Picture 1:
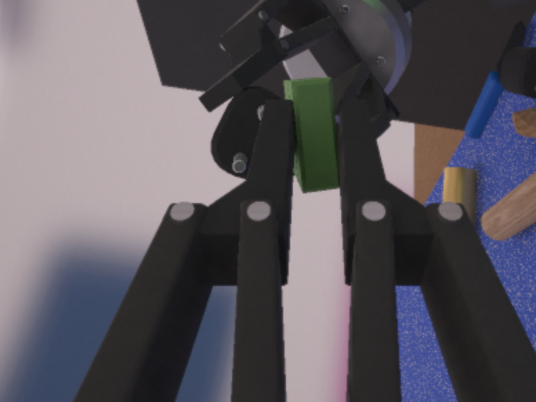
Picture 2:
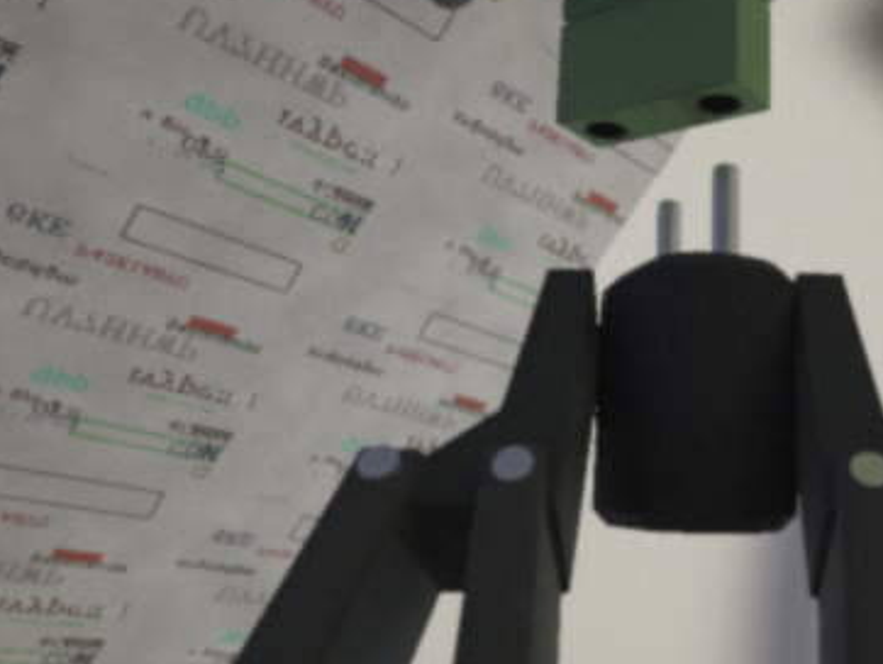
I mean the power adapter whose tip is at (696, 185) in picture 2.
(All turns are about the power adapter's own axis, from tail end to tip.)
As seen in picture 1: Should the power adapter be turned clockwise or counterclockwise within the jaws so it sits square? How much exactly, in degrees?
Clockwise, 28°

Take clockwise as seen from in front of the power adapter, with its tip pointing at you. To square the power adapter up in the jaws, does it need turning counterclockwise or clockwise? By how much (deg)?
Clockwise, 28°

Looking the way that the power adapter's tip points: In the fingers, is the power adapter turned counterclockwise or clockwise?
Clockwise

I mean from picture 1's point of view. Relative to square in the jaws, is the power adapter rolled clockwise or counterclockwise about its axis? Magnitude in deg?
Counterclockwise, 28°

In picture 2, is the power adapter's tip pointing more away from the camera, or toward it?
Away
